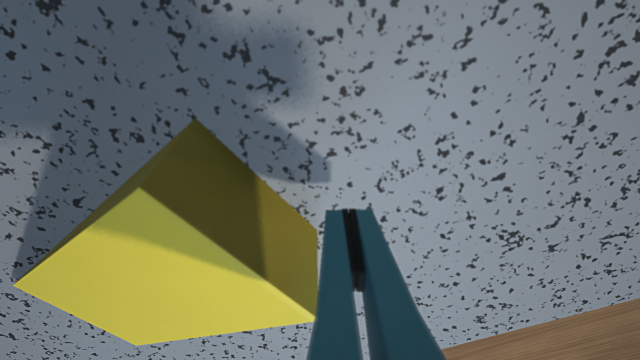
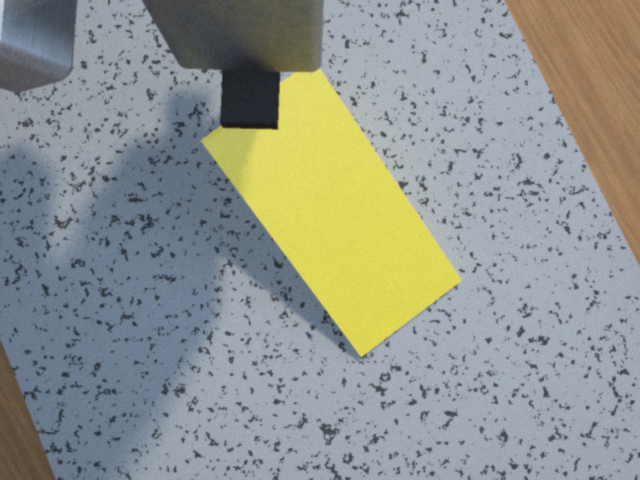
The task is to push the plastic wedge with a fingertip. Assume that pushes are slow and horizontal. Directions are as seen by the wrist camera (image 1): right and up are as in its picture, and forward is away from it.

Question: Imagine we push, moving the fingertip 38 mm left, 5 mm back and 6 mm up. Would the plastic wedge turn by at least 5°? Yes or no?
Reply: Yes

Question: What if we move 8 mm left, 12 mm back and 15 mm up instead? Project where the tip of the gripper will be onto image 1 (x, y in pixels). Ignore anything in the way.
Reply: [321, 163]
